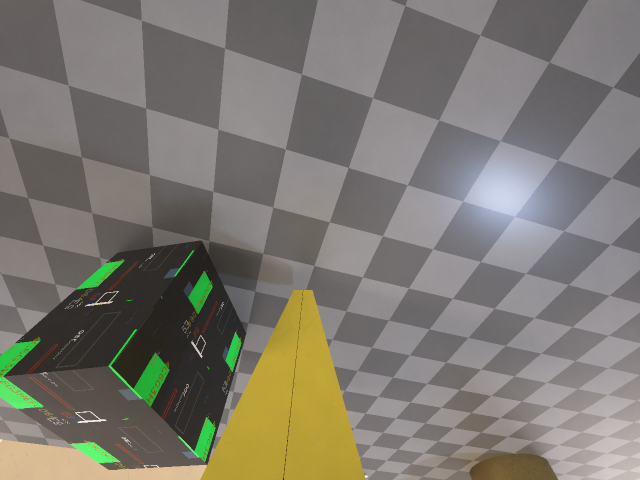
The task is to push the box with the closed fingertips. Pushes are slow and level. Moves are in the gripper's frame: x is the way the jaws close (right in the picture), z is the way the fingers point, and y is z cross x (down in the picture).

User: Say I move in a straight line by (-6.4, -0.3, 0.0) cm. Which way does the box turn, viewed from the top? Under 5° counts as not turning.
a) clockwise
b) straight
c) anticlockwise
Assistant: c

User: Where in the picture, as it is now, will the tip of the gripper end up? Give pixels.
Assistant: (190, 292)

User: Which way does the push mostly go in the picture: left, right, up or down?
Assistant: left

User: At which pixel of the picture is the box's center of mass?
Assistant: (158, 348)

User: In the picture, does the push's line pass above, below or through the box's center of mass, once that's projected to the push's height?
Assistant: Above it
